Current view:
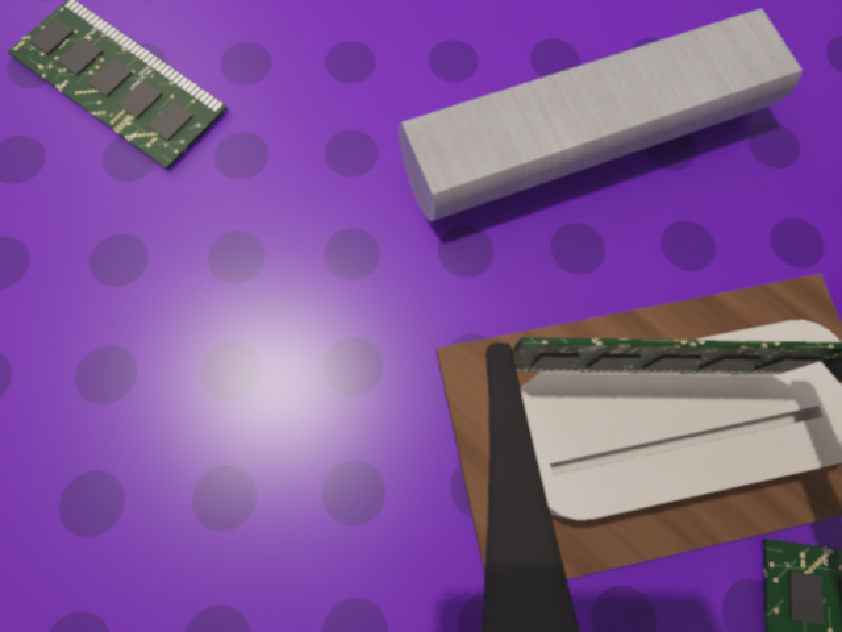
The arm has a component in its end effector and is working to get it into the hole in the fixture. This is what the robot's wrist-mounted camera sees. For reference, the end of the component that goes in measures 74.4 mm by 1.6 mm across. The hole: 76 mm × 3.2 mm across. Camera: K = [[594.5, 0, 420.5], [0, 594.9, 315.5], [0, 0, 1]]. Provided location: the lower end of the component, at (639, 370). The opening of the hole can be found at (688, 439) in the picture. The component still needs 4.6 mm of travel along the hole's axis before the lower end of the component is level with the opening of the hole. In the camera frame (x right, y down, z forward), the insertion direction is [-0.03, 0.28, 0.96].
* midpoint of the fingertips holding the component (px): (665, 350)
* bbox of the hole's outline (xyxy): [549, 405, 823, 475]
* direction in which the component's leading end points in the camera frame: [-0.03, 0.28, 0.96]
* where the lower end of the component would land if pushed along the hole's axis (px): (632, 373)
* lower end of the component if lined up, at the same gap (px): (697, 438)

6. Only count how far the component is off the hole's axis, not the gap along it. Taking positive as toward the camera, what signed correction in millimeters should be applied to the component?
-7.2 mm

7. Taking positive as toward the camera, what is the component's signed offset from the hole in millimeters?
+7.2 mm

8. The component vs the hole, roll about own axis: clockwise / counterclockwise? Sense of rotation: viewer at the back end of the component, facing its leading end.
clockwise

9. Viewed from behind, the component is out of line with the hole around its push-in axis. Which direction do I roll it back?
Counterclockwise

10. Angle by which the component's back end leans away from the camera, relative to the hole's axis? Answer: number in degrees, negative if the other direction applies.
0

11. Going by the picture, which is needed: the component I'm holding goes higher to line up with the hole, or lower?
lower

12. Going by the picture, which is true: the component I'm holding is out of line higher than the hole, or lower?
higher
